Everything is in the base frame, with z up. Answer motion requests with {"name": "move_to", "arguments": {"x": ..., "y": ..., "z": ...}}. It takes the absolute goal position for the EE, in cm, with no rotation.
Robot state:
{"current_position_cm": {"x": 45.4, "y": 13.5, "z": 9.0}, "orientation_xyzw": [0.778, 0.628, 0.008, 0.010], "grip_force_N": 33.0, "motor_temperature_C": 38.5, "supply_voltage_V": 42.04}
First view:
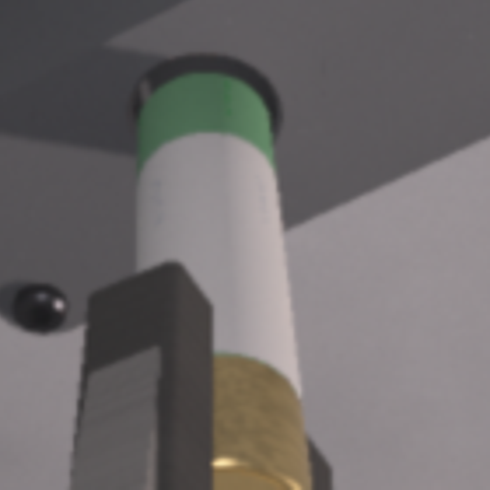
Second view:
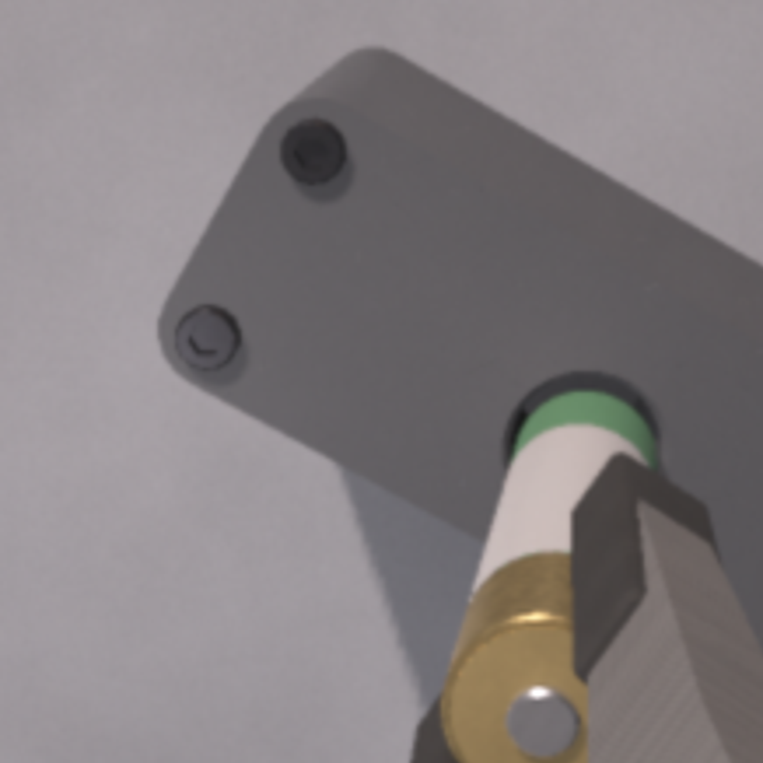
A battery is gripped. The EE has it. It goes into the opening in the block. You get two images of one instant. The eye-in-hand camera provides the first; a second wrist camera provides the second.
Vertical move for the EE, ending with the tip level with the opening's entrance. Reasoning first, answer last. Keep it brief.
Now at {"x": 45.4, "y": 13.5, "z": 9.0}
Move by {"x": 0.0, "y": 0.0, "z": -0.2}
x: 45.4 + 0.0 = 45.4
y: 13.5 + 0.0 = 13.5
z: 9.0 - 0.2 = 8.8
Answer: {"name": "move_to", "arguments": {"x": 45.4, "y": 13.5, "z": 8.8}}
